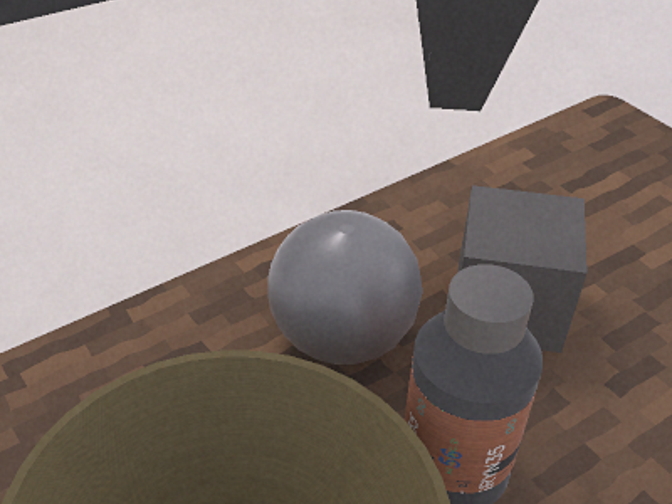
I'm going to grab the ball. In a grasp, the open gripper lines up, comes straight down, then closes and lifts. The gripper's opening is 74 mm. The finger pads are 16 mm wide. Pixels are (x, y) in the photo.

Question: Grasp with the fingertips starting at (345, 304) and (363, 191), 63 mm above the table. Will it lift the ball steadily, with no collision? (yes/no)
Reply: no
